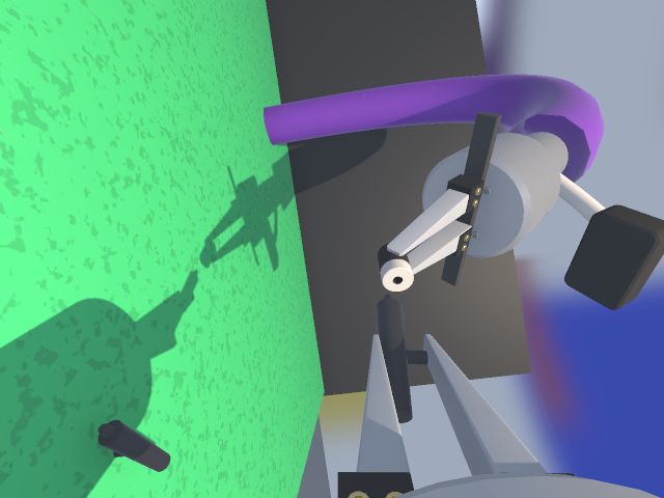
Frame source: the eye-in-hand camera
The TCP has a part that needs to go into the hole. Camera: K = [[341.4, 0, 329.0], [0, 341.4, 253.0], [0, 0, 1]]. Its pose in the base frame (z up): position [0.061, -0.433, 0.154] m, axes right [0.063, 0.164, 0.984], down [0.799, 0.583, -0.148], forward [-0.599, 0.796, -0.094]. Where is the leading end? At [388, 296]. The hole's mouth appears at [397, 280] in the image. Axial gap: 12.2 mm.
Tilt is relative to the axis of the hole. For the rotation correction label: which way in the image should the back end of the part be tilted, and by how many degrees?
Right, 4.5°
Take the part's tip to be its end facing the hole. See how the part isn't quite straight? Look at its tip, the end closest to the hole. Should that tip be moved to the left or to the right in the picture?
Left
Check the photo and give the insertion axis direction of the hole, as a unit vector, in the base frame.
[-0.95, 0.32, 0.02]
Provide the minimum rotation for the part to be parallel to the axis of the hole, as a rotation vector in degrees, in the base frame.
[-1, -4, -4]
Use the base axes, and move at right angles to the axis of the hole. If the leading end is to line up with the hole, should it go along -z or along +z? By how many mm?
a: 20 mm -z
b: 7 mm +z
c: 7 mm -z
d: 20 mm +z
b
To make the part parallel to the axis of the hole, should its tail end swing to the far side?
No
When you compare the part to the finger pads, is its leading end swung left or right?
Right
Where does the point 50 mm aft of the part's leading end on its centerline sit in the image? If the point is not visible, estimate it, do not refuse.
[395, 393]
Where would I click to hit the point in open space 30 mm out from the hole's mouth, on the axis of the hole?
[407, 323]
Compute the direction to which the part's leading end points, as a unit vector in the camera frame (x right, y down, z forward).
[0.07, -0.64, 0.77]
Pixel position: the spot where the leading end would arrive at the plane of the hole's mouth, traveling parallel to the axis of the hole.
[385, 281]
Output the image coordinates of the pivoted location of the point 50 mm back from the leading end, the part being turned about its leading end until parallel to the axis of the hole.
[405, 388]
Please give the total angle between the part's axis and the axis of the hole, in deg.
5.8°
